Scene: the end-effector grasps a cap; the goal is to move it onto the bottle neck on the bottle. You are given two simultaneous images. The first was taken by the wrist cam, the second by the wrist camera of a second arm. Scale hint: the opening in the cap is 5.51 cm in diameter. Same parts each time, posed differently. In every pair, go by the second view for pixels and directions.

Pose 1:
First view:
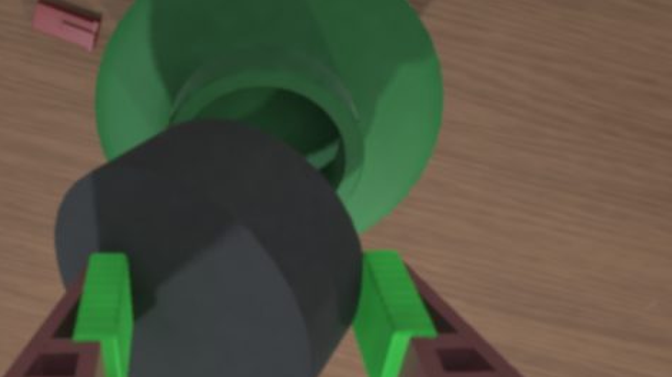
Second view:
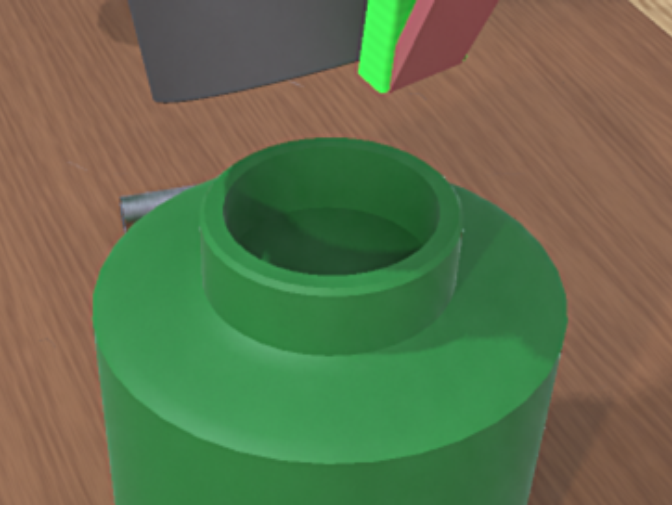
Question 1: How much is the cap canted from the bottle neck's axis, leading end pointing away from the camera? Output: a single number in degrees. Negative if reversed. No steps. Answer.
-24

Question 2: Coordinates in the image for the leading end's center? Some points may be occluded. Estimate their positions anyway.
(307, 58)

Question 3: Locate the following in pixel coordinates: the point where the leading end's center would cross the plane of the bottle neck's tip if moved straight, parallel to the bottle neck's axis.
(303, 201)

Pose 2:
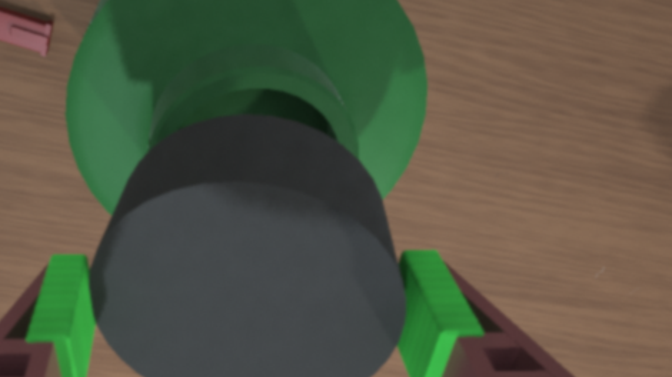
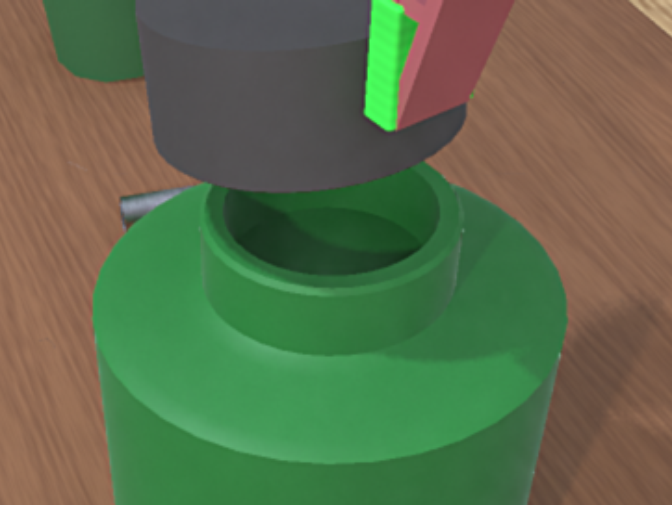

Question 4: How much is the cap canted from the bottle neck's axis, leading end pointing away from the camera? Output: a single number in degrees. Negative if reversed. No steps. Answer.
-7

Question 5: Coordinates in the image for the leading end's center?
(307, 118)

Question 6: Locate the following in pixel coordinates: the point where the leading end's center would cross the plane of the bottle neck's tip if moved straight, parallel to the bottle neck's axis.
(305, 209)
